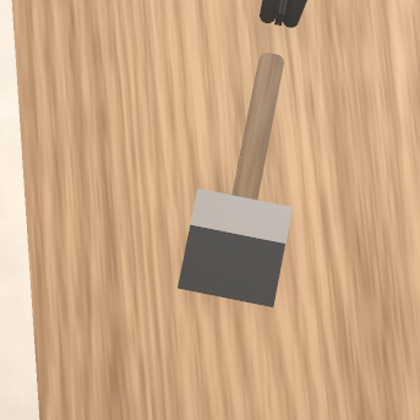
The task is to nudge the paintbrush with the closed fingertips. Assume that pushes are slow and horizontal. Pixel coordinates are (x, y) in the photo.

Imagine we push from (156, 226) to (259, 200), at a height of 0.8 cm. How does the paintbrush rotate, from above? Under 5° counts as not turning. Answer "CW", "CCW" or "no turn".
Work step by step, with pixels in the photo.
In the photo, it goes mostly right.
The center of mass is at (242, 207).
The push's line passes through the center of mass.
Pushing right, through the center of mass, slides it with almost no turn.
Answer: no turn
